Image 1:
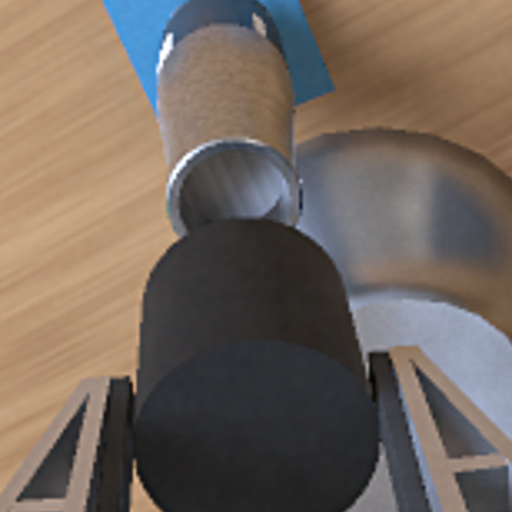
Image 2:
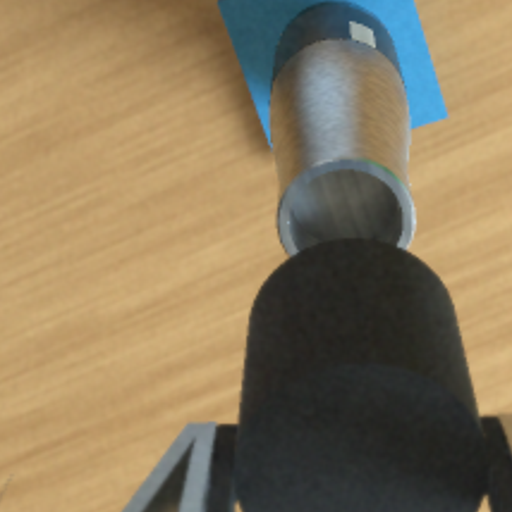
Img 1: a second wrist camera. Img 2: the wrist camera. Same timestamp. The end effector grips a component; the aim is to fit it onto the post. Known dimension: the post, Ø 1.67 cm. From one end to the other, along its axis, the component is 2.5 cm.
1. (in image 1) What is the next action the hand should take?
It's lined up and straight, so slide it straight on.
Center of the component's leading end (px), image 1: [244, 310]
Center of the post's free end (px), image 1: [234, 203]
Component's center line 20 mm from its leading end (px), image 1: [254, 419]
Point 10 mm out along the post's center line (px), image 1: [237, 236]
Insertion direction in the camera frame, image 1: [-0.04, -0.42, 0.91]
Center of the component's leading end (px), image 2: [352, 332]
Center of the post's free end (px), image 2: [346, 223]
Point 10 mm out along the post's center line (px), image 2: [348, 257]
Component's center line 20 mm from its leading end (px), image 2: [359, 444]
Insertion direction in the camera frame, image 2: [-0.03, -0.45, 0.89]
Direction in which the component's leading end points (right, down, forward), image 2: [-0.03, -0.45, 0.89]
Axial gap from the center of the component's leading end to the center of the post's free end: 28 mm
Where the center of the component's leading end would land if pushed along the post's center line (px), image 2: [345, 223]
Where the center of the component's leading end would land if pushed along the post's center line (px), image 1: [234, 202]
